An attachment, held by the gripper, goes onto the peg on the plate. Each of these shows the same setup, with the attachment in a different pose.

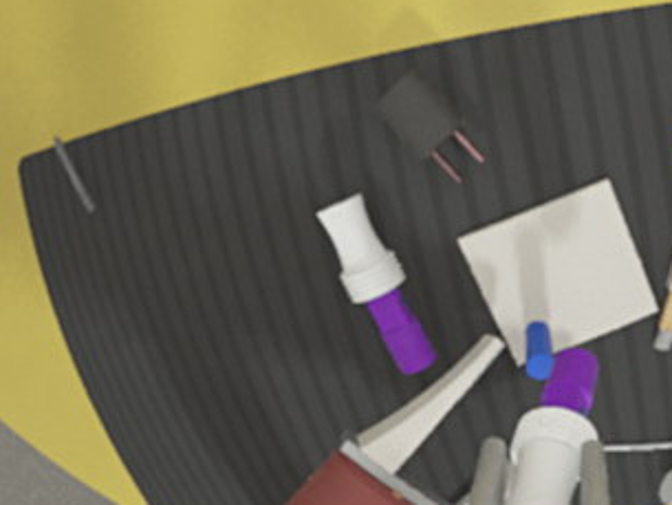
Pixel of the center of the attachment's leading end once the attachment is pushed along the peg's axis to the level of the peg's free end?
(574, 360)

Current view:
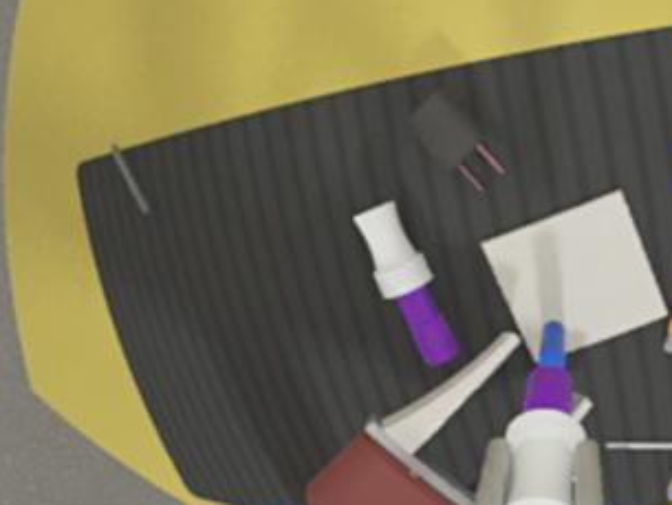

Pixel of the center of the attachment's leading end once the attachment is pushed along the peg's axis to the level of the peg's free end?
(551, 361)

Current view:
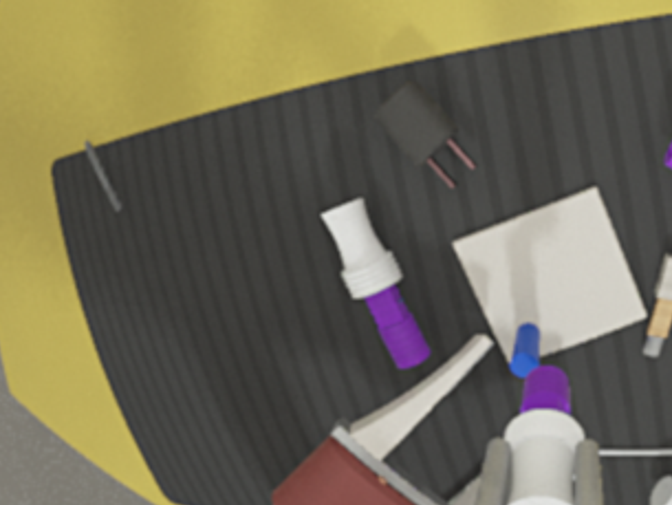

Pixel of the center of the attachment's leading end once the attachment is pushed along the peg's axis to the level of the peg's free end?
(547, 373)

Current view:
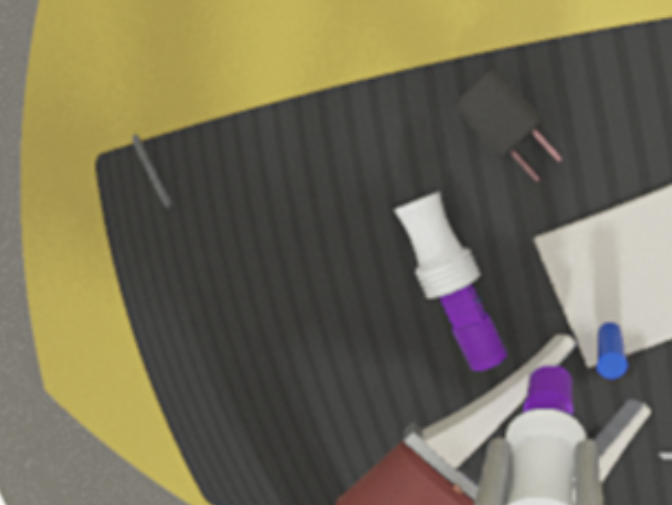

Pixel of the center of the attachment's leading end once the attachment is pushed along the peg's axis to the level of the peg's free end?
(550, 380)
